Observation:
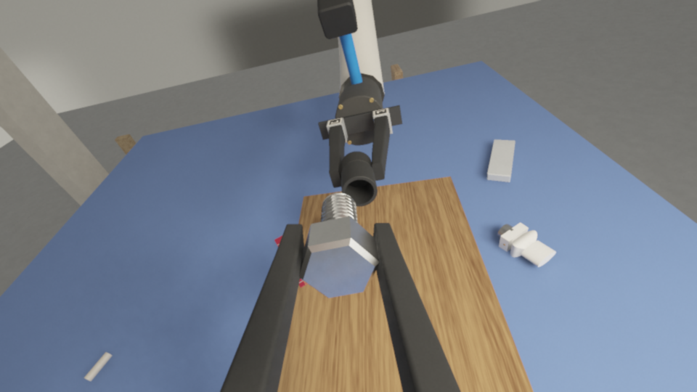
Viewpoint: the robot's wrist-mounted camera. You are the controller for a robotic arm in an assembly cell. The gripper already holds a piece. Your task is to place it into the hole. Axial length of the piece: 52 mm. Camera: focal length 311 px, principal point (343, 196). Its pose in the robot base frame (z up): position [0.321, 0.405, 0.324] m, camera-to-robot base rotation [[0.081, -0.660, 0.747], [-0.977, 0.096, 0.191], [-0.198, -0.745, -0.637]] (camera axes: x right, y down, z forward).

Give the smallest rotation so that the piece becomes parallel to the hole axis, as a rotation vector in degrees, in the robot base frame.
[0, -2, 0]
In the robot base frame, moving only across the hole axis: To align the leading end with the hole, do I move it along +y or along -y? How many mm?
-y, 11.3 mm
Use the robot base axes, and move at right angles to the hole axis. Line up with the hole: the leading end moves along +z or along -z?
-z
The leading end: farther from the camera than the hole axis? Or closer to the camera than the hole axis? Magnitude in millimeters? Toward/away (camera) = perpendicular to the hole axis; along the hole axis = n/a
Closer, 20.6 mm
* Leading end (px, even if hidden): (338, 206)
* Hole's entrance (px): (359, 192)
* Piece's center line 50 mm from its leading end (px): (338, 269)
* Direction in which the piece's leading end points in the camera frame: [-0.01, -0.51, 0.86]
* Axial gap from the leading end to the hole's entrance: 46.6 mm
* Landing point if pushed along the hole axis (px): (338, 168)
